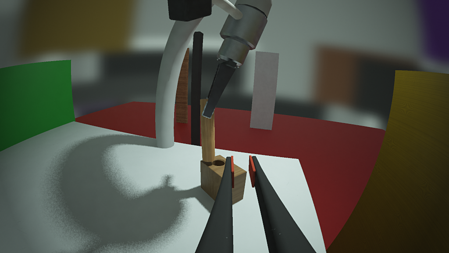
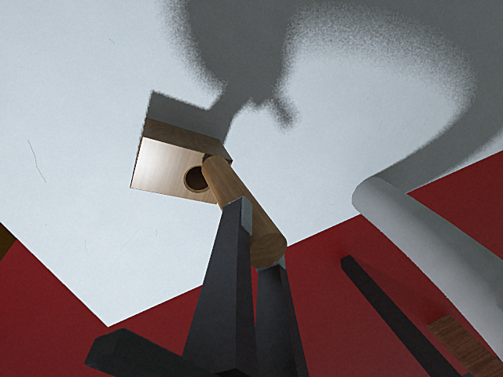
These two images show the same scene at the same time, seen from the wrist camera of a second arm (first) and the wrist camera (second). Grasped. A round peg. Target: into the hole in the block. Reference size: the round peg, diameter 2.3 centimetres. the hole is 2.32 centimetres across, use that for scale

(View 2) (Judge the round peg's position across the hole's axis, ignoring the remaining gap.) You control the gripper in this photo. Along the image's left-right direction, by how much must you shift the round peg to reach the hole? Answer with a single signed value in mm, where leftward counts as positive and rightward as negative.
+15.8 mm
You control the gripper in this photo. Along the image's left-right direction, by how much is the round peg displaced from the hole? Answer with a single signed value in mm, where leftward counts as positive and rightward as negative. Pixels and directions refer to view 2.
-15.8 mm
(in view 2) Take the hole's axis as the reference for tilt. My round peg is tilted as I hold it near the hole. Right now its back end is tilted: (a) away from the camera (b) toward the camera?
a
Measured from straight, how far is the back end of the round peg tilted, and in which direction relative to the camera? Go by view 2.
3°, away from the camera
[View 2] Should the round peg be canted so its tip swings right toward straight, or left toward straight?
Right
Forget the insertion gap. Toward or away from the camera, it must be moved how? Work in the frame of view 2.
Away from the camera
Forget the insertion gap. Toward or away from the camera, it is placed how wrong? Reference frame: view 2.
Too much toward the camera
